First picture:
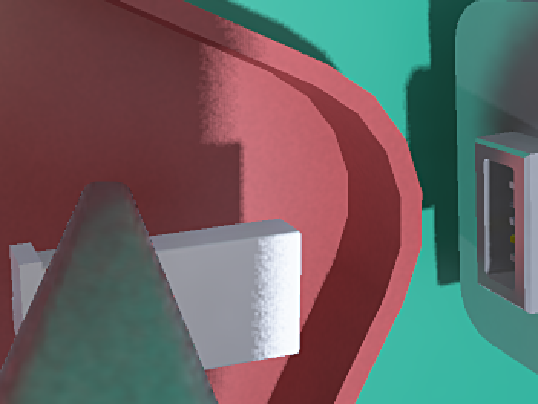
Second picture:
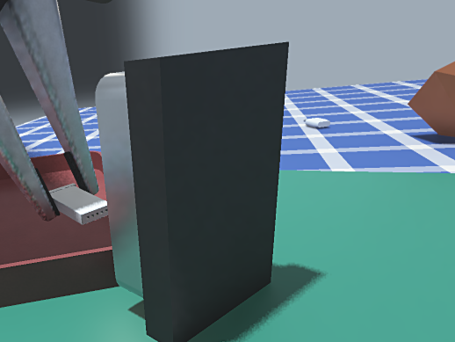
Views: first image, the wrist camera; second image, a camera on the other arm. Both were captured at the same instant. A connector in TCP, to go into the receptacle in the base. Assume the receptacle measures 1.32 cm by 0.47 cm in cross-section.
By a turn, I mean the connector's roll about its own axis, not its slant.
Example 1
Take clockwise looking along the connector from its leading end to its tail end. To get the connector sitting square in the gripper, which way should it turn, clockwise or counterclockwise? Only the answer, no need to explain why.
Counterclockwise
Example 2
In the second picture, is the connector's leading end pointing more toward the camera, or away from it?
Toward
